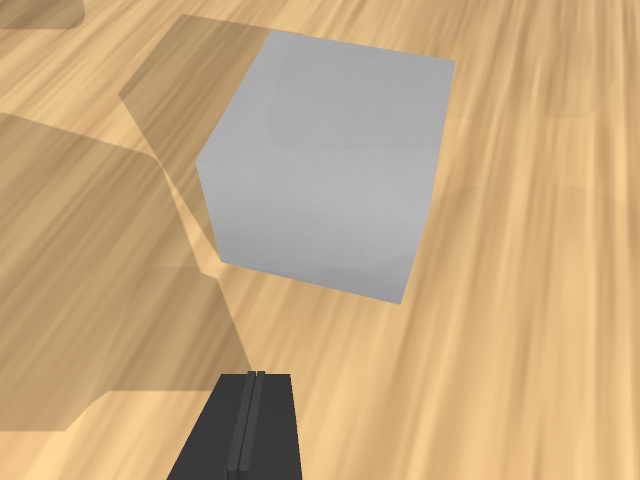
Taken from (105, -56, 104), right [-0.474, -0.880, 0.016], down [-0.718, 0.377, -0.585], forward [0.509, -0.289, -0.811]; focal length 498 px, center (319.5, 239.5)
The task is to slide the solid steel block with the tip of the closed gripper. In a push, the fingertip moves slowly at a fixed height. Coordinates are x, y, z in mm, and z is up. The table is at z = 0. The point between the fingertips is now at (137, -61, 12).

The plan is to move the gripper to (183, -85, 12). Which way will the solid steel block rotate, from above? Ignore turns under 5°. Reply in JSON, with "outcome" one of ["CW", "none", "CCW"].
{"outcome": "CW"}

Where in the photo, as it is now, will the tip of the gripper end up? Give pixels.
(271, 189)

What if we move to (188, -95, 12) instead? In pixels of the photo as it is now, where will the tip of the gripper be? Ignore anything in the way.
(295, 163)

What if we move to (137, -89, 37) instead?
(403, 267)

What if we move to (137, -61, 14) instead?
(256, 396)
